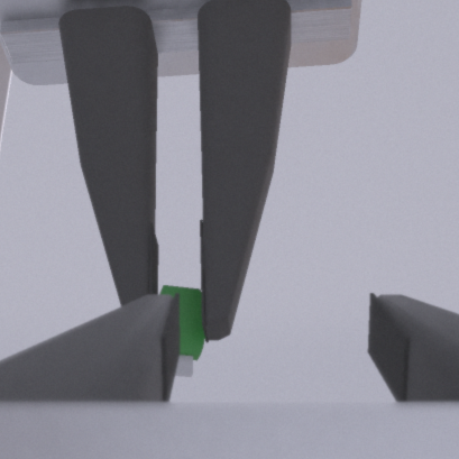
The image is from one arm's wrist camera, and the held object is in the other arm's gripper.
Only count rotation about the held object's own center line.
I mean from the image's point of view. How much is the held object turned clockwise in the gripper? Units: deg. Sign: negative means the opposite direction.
+19

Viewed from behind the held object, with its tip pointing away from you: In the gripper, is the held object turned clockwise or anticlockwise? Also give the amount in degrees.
Anticlockwise, 19°

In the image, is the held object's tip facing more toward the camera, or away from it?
Toward

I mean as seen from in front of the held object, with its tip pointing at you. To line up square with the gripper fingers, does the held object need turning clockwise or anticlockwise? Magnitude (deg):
Anticlockwise, 19°

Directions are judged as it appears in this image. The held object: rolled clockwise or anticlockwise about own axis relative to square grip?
Clockwise
